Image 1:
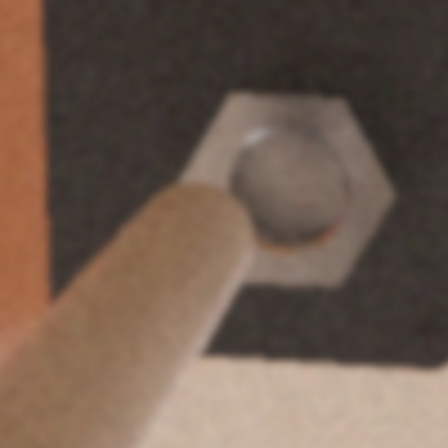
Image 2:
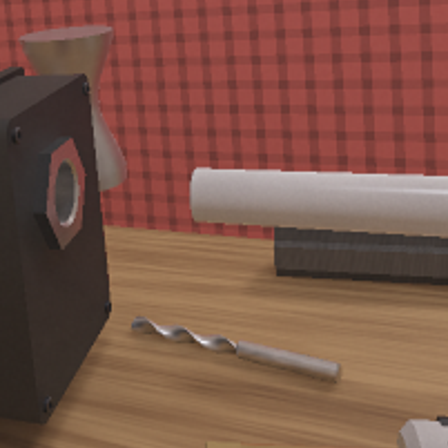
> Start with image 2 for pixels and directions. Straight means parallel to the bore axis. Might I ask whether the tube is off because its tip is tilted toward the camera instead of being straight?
No
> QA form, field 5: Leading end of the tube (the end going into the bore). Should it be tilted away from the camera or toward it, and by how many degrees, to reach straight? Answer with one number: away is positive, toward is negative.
-2.4°
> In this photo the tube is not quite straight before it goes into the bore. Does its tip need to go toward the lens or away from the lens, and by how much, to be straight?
Toward the lens, 2.4°
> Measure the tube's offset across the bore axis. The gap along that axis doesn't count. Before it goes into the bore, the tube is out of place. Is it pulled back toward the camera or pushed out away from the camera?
Pushed out
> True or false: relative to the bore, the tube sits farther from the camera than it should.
True
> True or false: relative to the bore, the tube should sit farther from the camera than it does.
False
